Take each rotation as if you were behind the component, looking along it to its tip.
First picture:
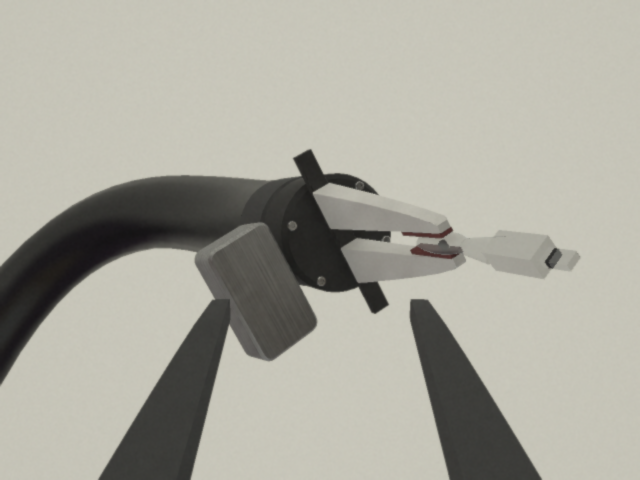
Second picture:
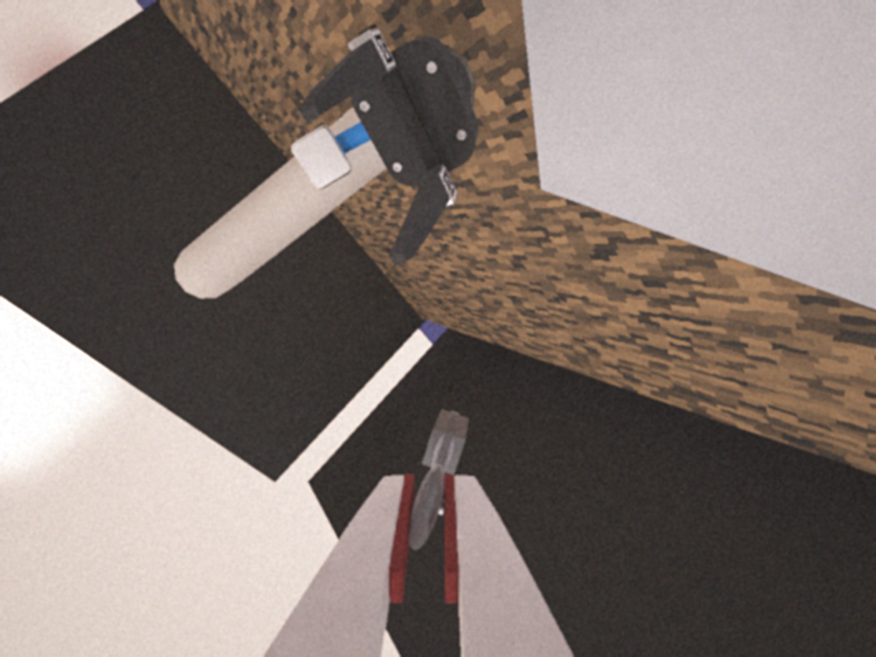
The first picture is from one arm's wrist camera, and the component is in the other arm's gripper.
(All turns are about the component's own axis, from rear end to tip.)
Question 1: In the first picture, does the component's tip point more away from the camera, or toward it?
toward

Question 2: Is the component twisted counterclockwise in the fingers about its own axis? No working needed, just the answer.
no
